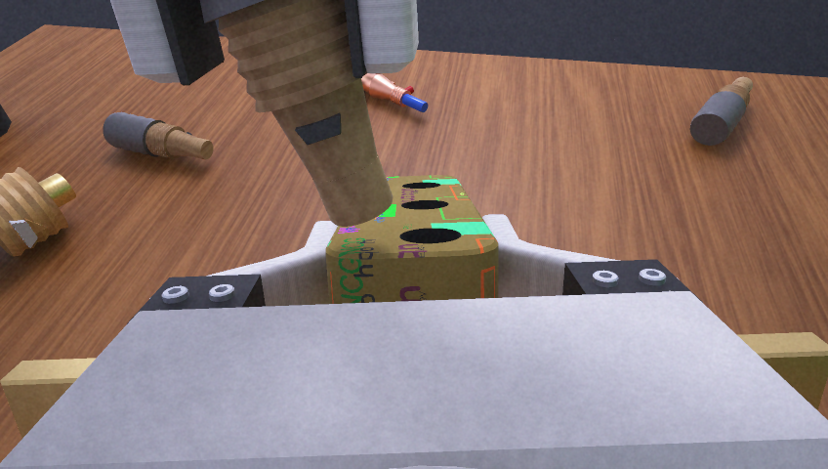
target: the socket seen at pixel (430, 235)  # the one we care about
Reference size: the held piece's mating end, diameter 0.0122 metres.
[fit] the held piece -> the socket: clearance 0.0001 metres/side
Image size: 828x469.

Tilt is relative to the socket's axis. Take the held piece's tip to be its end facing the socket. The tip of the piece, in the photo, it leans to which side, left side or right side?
right
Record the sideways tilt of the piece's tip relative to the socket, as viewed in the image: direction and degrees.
Right, 16°
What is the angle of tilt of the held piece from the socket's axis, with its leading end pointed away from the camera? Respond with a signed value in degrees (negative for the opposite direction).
13
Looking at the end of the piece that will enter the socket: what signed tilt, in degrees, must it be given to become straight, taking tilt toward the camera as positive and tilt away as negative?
13°
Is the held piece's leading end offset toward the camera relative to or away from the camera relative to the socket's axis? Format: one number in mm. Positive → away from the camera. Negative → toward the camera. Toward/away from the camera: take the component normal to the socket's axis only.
-8.2
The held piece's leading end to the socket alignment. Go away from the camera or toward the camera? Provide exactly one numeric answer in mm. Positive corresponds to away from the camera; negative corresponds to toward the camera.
8.2
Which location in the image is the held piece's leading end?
(362, 209)
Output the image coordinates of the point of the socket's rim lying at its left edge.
(399, 236)
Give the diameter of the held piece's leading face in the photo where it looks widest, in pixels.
63
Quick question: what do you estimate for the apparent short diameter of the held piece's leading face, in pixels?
24
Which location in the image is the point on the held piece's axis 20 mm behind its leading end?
(321, 106)
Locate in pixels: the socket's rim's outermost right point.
(461, 234)
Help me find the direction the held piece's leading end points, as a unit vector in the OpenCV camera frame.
[0.31, 0.85, 0.43]
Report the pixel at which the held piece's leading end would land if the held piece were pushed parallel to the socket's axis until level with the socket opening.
(364, 249)
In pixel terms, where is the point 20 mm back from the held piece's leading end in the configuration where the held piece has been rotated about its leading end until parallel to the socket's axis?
(355, 97)
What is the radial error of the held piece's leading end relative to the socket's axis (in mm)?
15.2
